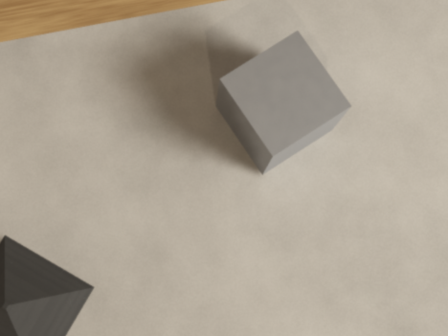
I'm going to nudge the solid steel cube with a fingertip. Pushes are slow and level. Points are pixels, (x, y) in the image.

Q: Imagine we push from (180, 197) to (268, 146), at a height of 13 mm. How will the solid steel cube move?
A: It slides, and turns counterclockwise by about 30° (seen from above).
